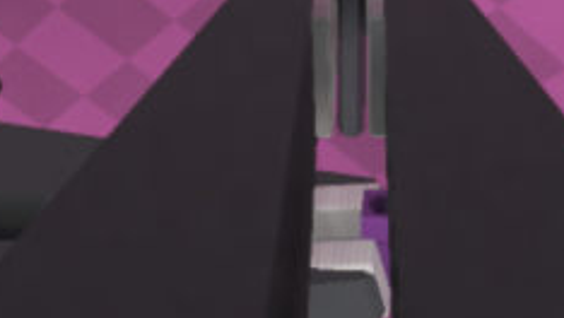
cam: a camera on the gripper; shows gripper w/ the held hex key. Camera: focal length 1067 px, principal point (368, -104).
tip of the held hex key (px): (351, 128)
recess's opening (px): (382, 203)
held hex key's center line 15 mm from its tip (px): (351, 69)
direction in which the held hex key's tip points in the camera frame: [-0.01, 0.82, 0.57]
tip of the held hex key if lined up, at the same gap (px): (381, 96)
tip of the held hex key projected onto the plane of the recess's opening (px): (354, 236)
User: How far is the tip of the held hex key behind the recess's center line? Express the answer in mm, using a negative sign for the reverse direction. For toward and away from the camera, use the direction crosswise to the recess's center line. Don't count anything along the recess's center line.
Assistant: -7.9
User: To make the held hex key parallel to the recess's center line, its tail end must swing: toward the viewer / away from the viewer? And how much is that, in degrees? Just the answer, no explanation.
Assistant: toward, 2 degrees
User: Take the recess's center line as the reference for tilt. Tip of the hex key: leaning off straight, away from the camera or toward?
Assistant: Toward
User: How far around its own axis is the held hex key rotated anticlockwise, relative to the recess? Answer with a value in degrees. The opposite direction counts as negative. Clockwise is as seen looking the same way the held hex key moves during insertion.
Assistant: -3
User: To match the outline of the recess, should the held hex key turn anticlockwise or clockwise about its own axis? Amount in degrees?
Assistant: anticlockwise, 3 degrees
